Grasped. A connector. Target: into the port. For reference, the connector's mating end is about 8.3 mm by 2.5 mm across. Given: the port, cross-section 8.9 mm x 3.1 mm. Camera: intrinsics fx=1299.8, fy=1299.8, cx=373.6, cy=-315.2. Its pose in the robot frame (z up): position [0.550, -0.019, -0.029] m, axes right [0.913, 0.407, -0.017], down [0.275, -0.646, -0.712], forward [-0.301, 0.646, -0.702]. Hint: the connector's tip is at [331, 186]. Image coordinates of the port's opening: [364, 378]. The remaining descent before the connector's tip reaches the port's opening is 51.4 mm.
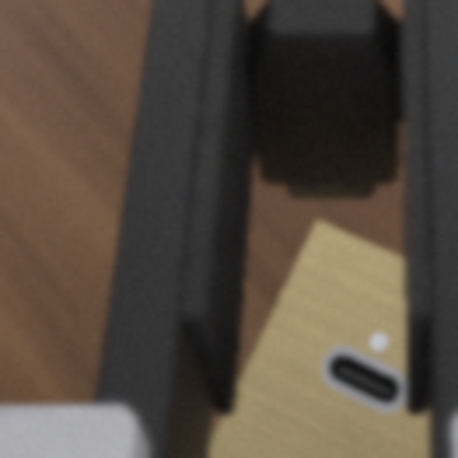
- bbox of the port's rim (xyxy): [329, 354, 399, 403]
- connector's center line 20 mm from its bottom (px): [326, 84]
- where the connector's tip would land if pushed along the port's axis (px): [348, 378]

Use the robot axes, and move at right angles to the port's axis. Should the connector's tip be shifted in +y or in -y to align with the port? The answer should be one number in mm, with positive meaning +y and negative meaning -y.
1

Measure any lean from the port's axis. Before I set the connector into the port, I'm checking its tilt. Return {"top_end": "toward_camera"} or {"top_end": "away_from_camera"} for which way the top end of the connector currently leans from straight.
{"top_end": "toward_camera"}

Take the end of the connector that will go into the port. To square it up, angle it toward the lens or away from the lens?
Toward the lens

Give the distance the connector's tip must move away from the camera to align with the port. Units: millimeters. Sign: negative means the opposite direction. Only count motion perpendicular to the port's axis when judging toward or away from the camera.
0

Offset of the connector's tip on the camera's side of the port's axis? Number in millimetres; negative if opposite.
0

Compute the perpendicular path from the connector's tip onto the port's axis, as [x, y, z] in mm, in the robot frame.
[1.7, 0.7, 0.0]

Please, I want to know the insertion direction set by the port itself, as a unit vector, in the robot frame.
[0.00, 0.00, -1.00]
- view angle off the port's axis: 17°

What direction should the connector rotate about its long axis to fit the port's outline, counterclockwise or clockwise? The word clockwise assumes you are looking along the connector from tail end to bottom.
clockwise
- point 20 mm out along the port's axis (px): [360, 316]
